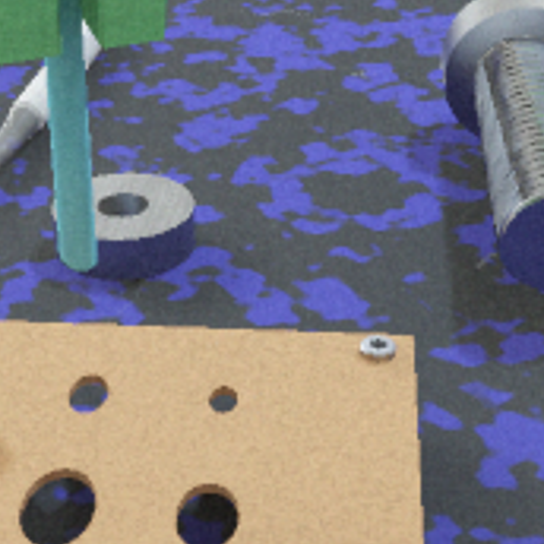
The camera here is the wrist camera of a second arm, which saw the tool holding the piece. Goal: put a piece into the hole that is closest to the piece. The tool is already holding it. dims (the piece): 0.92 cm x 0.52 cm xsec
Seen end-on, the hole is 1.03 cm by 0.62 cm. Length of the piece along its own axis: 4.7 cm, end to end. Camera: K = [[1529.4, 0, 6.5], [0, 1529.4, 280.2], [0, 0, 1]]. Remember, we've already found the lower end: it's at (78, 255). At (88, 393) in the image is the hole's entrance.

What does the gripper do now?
Turn the piece 22.1° clockwise, as seen from its top. Move the piece 1.0 mm away from the viewer. Then guide it straight in.
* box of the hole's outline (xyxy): [67, 375, 108, 412]
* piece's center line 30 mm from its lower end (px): (64, 62)
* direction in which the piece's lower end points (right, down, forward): [0.08, 0.86, 0.50]
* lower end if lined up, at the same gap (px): (78, 251)
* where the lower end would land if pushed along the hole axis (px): (88, 397)
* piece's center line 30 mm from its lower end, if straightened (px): (64, 62)
